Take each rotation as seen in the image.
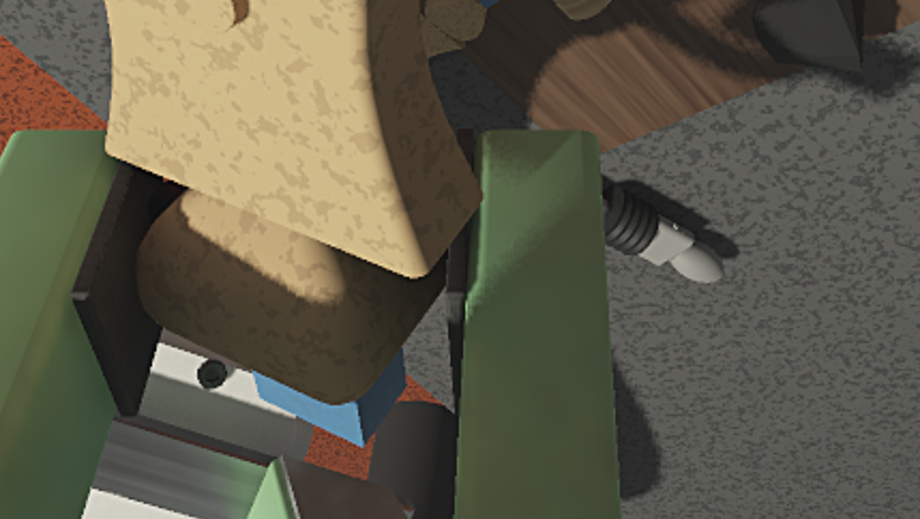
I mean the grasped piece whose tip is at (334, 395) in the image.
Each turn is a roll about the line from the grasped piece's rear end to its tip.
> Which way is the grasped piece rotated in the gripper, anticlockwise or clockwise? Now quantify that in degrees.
27 degrees clockwise

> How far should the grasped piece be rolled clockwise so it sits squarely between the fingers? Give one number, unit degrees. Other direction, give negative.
-27

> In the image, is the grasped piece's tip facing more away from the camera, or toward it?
Away
